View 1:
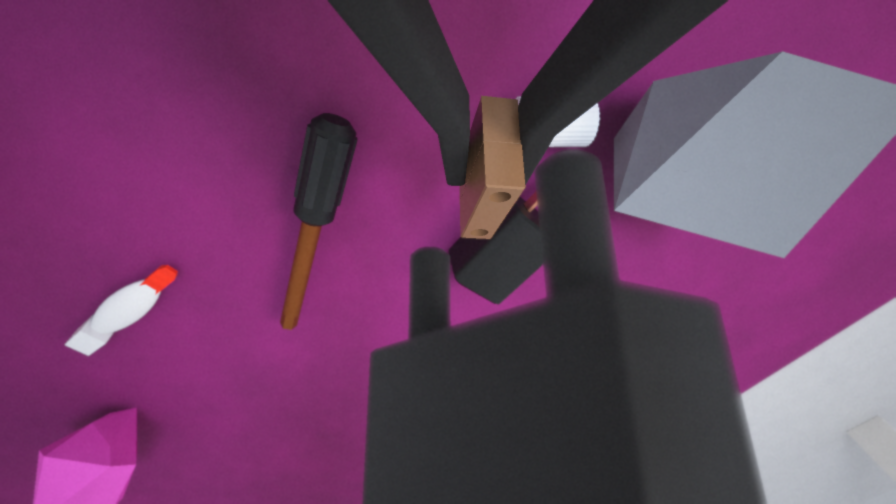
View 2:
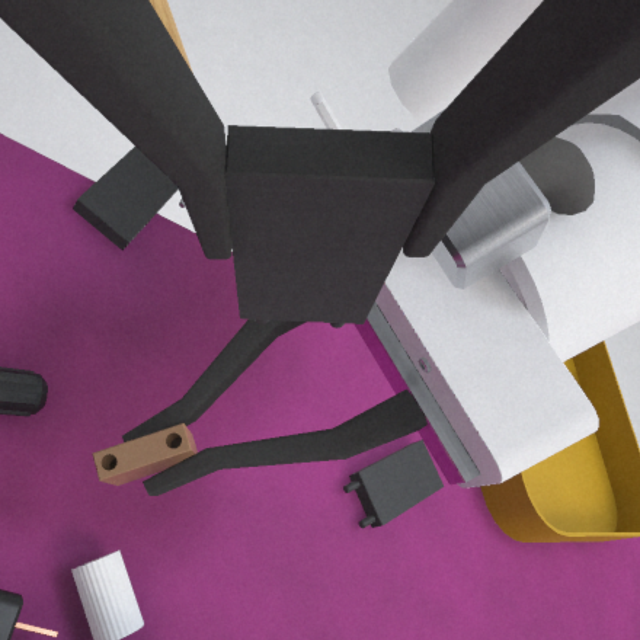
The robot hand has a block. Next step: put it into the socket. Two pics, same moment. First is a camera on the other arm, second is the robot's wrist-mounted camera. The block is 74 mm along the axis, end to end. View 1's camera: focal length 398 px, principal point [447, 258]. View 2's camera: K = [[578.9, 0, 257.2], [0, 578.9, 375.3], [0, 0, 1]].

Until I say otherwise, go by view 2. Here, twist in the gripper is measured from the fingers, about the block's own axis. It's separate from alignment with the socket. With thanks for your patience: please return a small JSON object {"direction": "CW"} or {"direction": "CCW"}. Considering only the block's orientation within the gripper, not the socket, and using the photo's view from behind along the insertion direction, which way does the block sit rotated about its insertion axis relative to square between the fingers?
{"direction": "CW"}

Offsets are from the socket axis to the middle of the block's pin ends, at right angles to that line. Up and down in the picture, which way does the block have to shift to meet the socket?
Down

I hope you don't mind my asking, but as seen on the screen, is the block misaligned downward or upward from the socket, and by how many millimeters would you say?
Upward, 32.7 mm

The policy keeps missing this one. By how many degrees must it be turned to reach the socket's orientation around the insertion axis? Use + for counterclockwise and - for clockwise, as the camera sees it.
21°

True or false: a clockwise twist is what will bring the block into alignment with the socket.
False

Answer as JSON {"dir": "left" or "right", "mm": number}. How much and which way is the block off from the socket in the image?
{"dir": "right", "mm": 47.1}

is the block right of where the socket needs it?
yes
